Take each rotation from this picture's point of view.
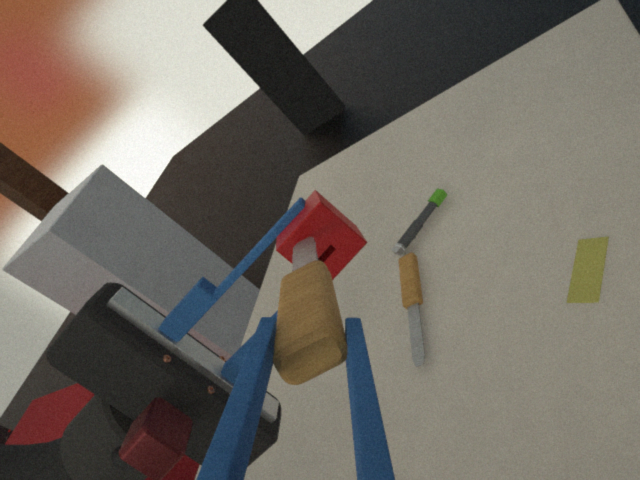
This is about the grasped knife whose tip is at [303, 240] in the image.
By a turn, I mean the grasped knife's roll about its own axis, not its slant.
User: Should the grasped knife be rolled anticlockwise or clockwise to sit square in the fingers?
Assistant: clockwise
